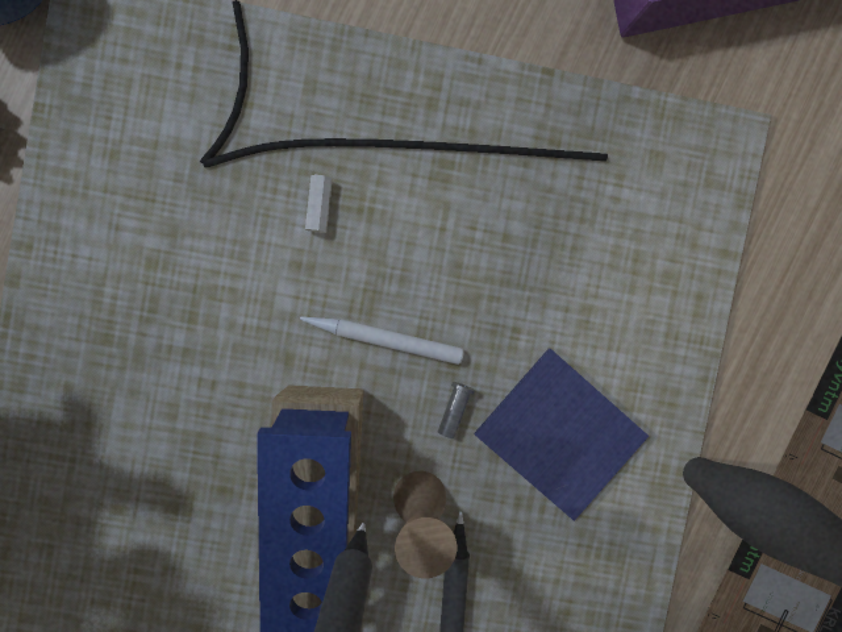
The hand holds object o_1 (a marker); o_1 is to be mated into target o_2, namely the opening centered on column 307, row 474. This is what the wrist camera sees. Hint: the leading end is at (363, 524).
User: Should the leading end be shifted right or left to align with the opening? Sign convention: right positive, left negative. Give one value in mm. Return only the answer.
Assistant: -25
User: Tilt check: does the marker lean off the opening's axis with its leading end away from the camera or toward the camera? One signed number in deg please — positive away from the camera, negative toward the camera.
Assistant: 1
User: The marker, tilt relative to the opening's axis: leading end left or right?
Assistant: right
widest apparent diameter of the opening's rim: 36 px
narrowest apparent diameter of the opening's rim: 31 px
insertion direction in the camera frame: [-0.02, -0.25, 0.97]
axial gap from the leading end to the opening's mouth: 23 mm
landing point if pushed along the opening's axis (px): (367, 489)
